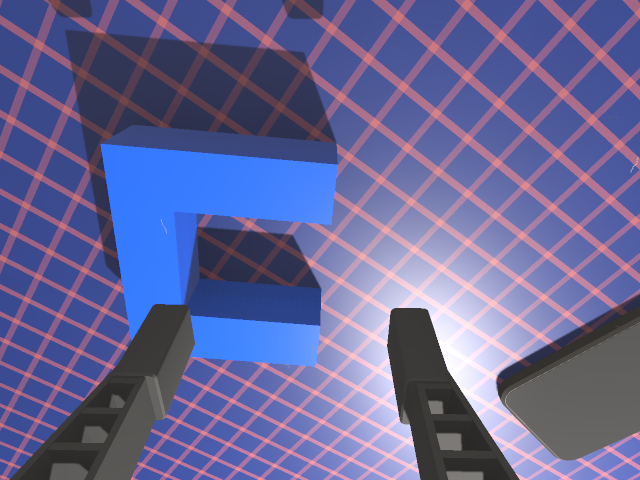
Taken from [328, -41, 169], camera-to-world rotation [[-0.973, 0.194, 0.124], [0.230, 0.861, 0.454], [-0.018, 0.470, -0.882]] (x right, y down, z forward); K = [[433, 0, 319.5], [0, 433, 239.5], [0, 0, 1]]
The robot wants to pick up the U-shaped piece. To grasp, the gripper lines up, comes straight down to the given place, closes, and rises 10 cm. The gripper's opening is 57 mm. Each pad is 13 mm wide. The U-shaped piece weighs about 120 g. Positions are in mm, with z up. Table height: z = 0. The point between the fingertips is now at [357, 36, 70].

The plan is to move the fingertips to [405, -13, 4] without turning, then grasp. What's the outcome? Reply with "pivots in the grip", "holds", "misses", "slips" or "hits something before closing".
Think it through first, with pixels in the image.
Open fingertips: [77, 140] and [223, 141]
Their height above the table: 4 mm
Way in: a finger hits the U-shaped piece at [216, 180].
Answer: hits something before closing
